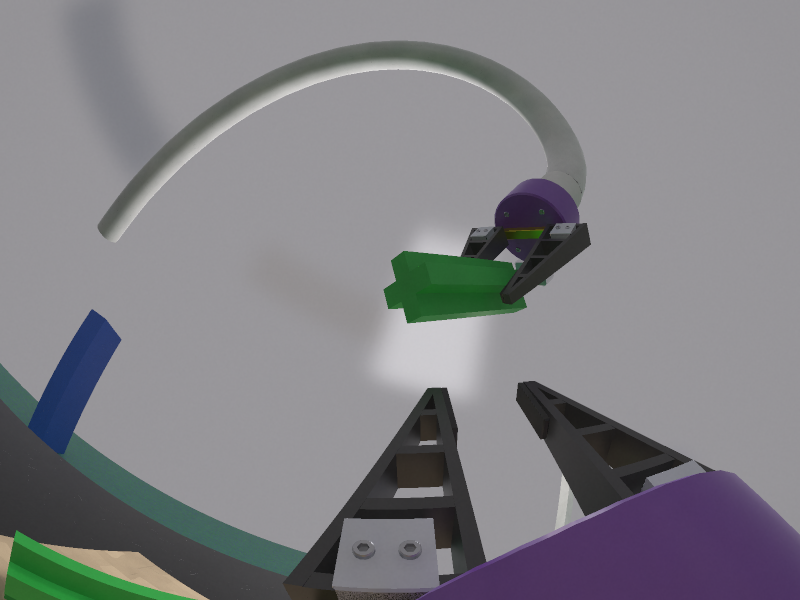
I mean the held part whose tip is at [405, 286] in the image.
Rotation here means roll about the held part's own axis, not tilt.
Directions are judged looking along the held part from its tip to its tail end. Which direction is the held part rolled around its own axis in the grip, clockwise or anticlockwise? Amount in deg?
anticlockwise, 25.6 degrees
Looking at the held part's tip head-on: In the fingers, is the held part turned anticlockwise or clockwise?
anticlockwise
